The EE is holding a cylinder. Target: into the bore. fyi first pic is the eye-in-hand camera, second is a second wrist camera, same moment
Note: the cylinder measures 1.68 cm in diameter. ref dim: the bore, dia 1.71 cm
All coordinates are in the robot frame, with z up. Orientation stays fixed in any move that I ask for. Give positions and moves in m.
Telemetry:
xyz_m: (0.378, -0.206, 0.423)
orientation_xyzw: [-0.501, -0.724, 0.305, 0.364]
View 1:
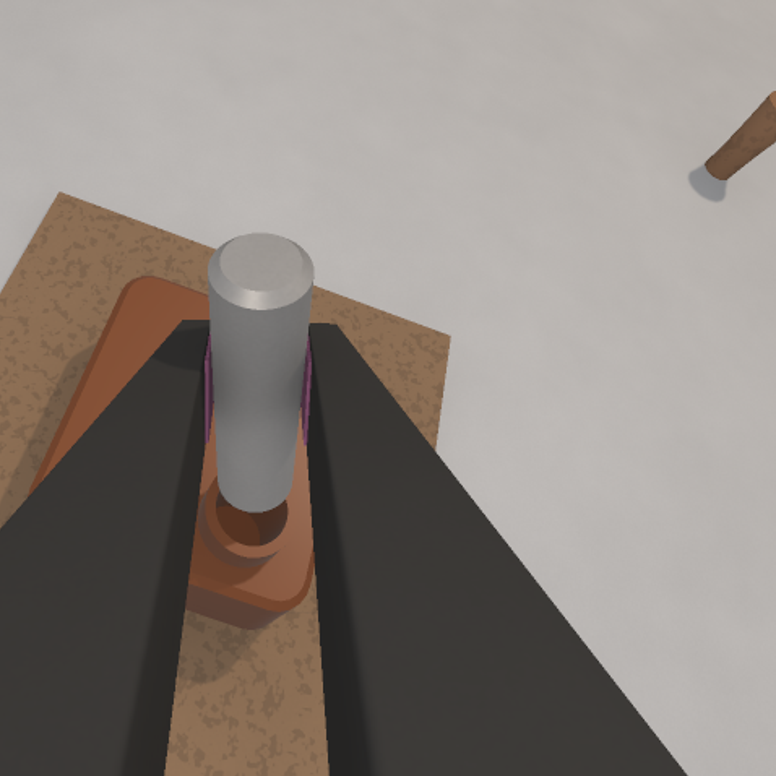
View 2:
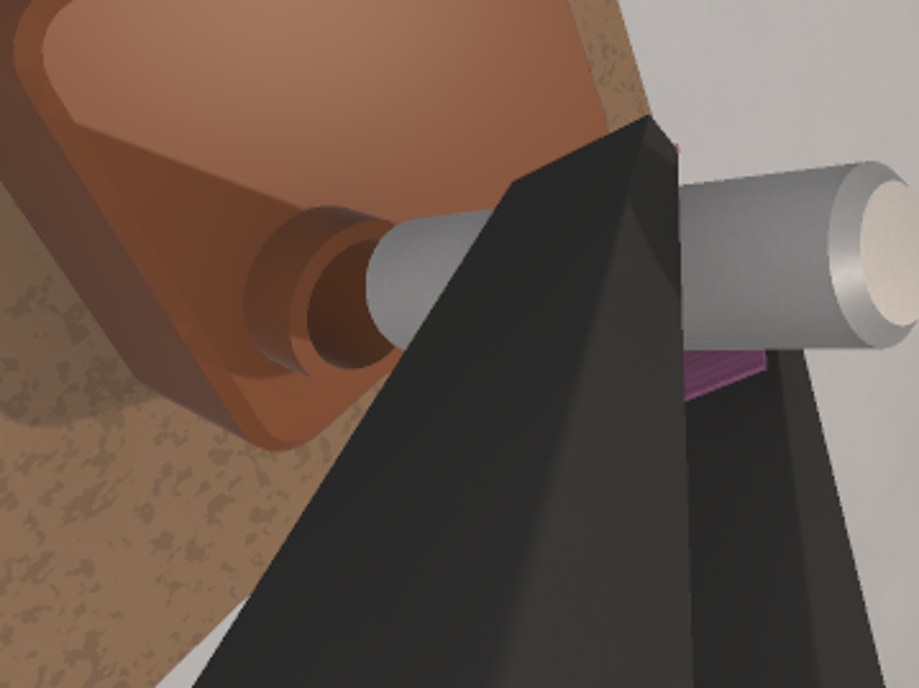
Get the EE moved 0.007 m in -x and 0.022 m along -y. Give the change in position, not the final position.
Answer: (-0.007, -0.022, 0.000)
